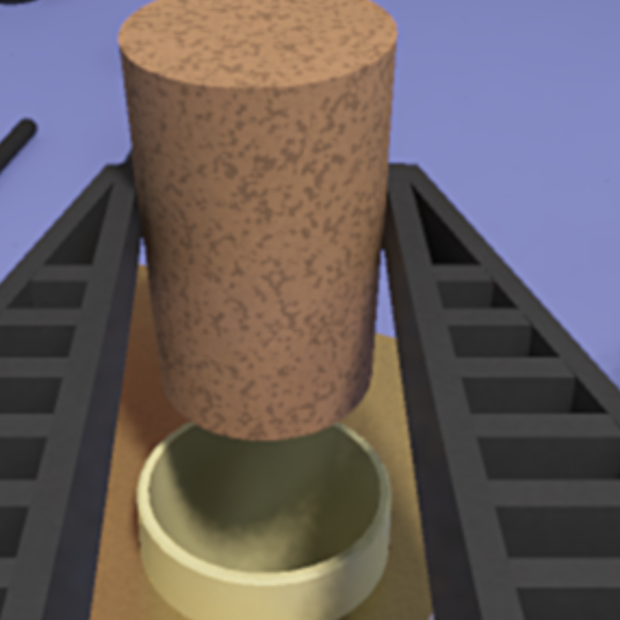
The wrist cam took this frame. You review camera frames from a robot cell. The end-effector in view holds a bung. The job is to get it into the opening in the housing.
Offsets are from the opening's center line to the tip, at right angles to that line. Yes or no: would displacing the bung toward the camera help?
Yes
